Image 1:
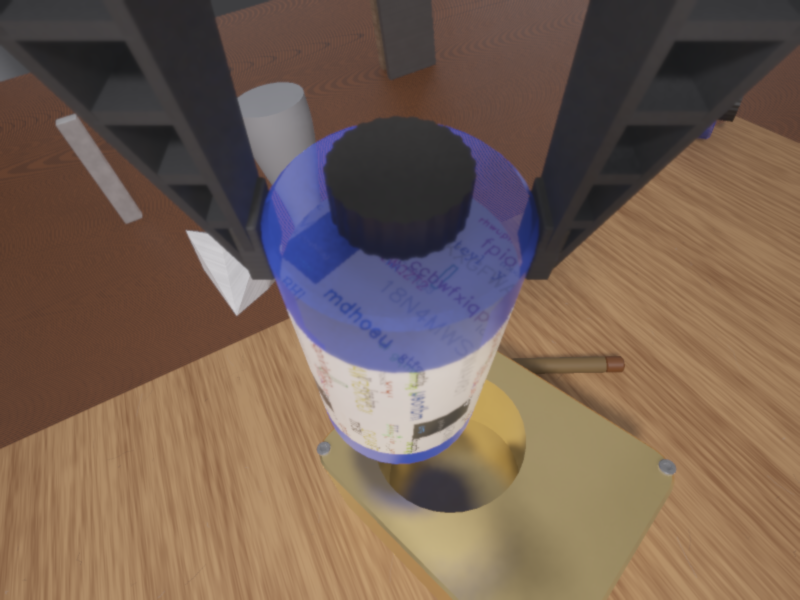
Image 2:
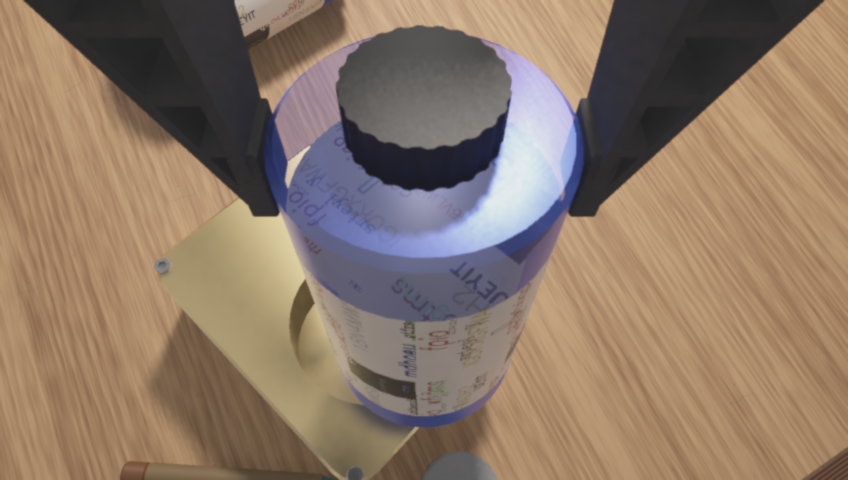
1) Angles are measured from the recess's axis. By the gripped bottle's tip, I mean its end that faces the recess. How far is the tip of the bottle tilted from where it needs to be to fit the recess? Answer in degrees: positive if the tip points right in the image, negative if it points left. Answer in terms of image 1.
-6°

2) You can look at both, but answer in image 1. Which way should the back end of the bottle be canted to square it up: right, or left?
It should be canted left.

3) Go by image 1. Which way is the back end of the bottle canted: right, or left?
It's canted right.

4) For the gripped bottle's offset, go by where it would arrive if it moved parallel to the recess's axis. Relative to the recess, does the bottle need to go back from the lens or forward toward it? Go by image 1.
Forward toward the lens, 14.7 mm.

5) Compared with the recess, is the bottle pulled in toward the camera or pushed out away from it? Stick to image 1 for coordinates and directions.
Pushed out

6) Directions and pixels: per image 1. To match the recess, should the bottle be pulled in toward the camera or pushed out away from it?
Pulled in

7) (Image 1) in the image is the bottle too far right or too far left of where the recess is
too far left

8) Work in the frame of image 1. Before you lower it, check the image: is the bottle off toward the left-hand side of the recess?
Yes

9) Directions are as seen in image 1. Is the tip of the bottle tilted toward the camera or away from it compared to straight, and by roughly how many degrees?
Away from the camera, 11°

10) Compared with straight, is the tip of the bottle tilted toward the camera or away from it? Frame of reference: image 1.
The tip is tilted 11° away from the camera.

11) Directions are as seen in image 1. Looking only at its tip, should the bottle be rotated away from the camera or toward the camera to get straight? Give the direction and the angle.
Toward the camera, 11°
